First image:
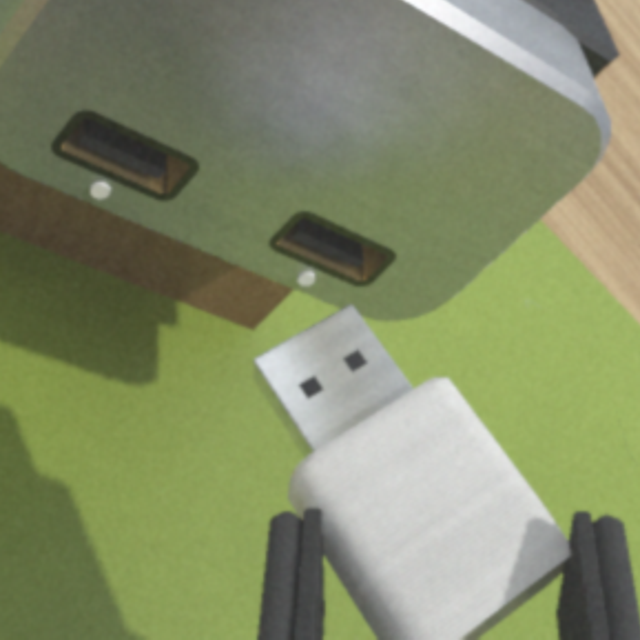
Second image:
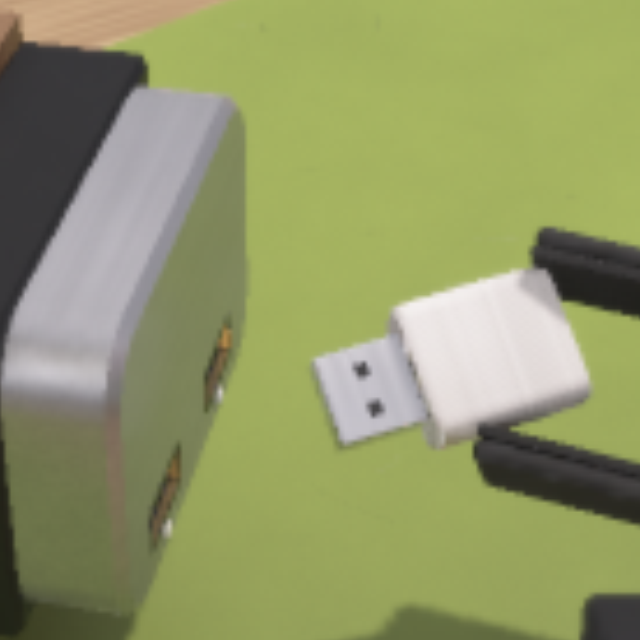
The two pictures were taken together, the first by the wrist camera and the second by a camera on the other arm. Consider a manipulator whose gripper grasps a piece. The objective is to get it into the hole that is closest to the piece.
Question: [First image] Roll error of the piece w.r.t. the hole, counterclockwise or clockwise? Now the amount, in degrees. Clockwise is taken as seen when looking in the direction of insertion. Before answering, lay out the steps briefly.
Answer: Across its tip, its midline runs from (251, 368) to (350, 312)
Matched to the hole, that would run from (263, 346) to (337, 334)
So it's rolled about 38° counterclockwise
Final answer: counterclockwise, 38°
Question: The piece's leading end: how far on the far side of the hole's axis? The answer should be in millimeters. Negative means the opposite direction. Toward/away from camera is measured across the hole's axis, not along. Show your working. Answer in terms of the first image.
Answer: The first image: tip at (302, 340), hole at (333, 250)
The second image: tip at (324, 406), hole at (217, 363)
Let g be the gap along the axis, d the offset away from the first image's camera, and s the offset to the right in the first image
s ≈ -4.5 mm
In the first image it looks 8.7 mm out along the axis: 0.73 g + 0.68 d + 0.02 s = 8.7
In the second image it looks 14.3 mm out along the axis: 0.98 g + 0.19 d + 0.04 s = 14.3
Solving: g = 15.5 mm, d = -3.7 mm
Final answer: -3.7
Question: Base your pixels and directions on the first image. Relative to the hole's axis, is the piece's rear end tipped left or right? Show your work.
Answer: Tip at (302, 340)
30 mm back along its center line: (476, 591)
If it were straight, that would be at (326, 620)
The difference has a component of 155.7 px right
At about 11.34 px/mm, that's 155.7 / 11.34 = 13.7 mm
Its rear end leans asin(13.7 / 30) = 27° that way, so its tip points left
Final answer: right
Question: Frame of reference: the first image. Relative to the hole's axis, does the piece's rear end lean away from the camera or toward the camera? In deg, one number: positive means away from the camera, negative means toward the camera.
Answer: 16
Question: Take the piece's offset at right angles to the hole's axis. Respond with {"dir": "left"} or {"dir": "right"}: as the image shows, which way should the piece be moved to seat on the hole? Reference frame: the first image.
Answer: {"dir": "right"}
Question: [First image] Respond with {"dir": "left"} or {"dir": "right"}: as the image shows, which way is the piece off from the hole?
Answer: {"dir": "left"}
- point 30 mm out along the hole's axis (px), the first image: (361, 476)
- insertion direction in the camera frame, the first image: [-0.14, -0.64, 0.76]
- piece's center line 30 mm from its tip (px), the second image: (540, 341)
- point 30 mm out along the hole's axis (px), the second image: (443, 393)
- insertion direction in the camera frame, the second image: [-0.97, -0.13, 0.20]
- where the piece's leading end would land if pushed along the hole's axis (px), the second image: (207, 390)
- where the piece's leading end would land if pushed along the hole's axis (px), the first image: (292, 232)
